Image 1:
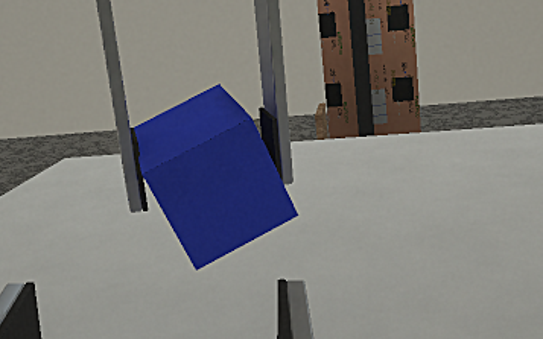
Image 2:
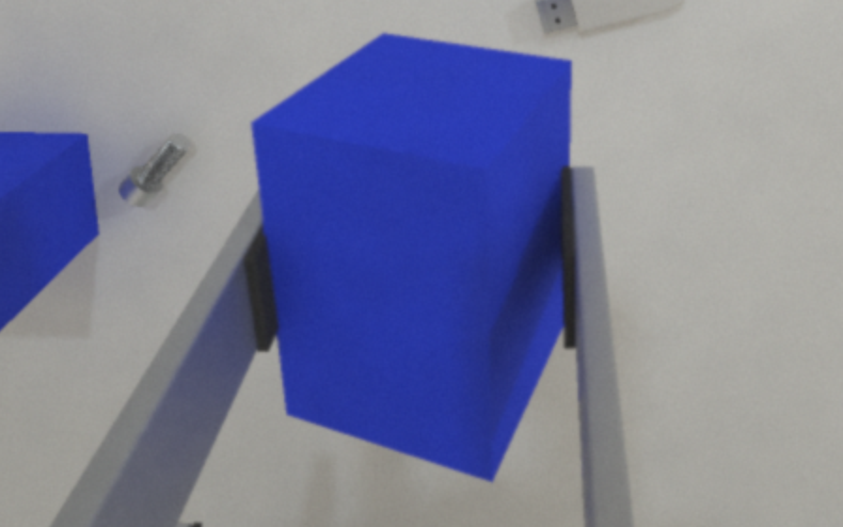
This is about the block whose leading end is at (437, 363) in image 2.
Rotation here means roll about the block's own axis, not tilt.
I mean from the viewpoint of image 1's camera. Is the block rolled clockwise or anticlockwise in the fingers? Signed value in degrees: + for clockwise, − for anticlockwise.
-19.4
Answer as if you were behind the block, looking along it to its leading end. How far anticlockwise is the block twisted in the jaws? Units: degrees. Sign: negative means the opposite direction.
-19.4
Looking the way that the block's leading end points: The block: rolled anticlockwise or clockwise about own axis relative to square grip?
Clockwise
